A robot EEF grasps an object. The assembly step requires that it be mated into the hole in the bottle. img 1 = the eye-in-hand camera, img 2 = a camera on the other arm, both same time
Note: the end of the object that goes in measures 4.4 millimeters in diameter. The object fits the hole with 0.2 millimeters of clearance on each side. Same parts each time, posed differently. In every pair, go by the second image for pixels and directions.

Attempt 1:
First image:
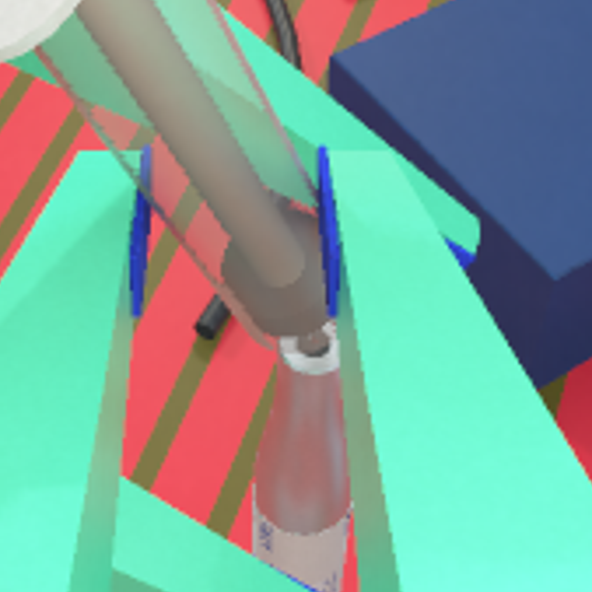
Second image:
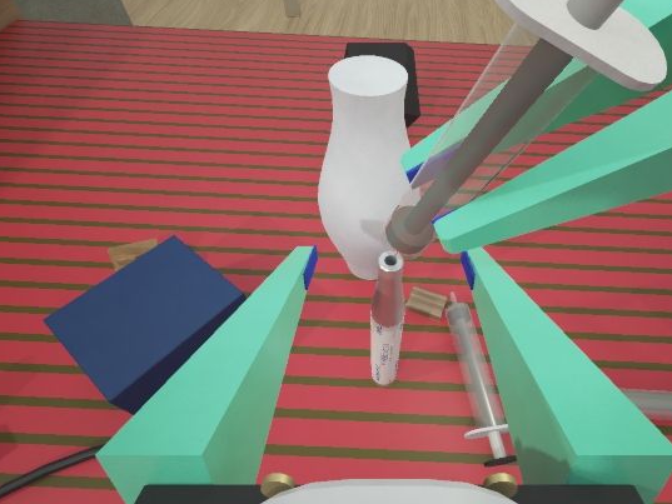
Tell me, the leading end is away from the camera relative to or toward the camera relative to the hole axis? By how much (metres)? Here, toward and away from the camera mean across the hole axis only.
Away, 0.0011 m
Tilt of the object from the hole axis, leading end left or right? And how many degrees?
Left, 17 deg
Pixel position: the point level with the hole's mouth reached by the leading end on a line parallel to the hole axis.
(391, 258)

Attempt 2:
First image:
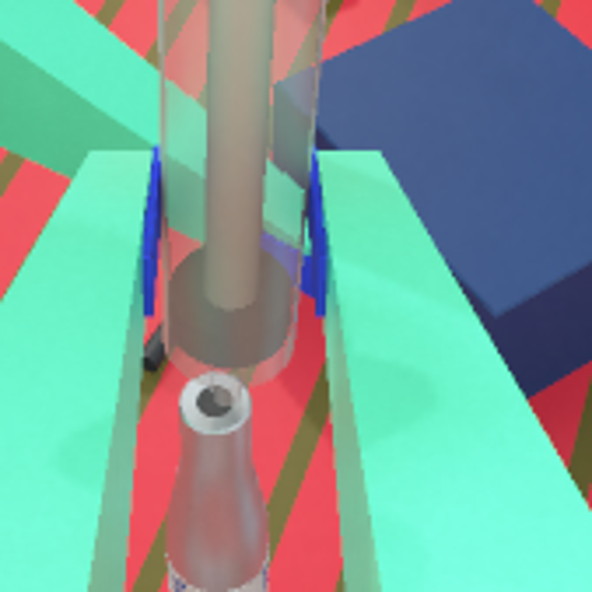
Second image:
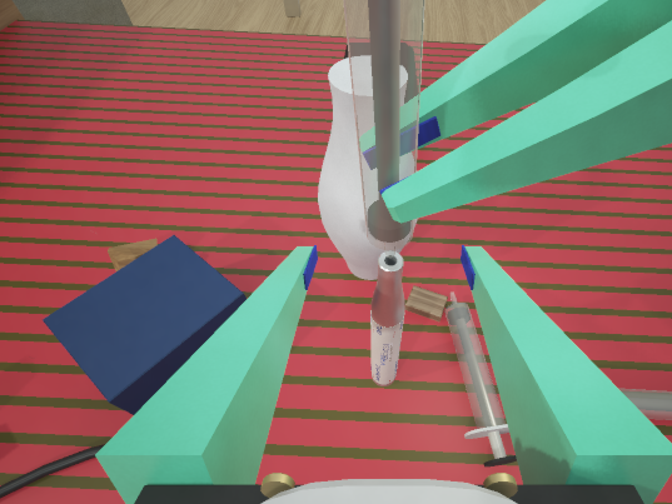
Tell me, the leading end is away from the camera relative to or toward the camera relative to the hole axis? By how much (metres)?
Away, 0.0015 m
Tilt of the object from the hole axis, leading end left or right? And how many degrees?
Right, 3 deg
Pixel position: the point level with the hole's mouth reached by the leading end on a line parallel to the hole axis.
(390, 257)

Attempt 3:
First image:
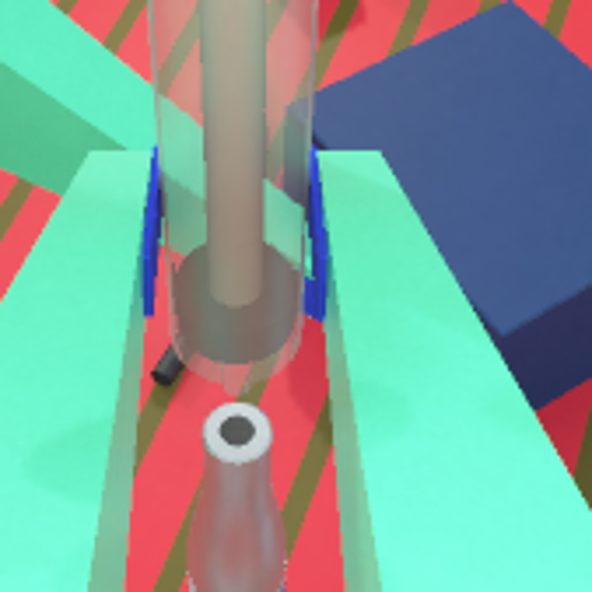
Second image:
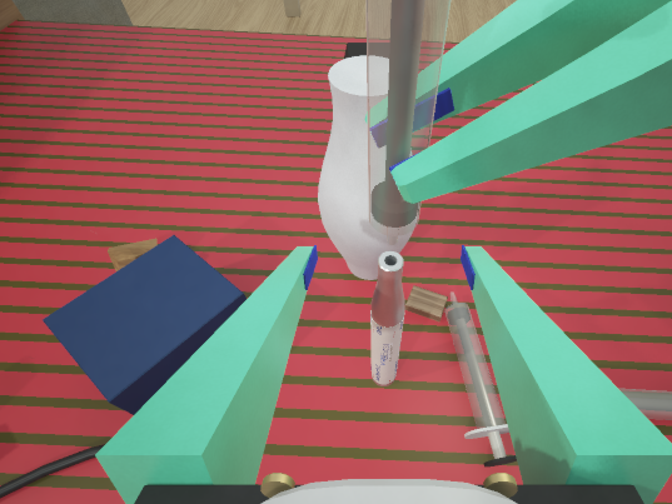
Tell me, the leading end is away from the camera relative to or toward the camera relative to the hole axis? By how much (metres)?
Toward, 0.0001 m
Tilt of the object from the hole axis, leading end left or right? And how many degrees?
0 deg
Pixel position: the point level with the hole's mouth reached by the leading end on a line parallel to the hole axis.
(390, 260)
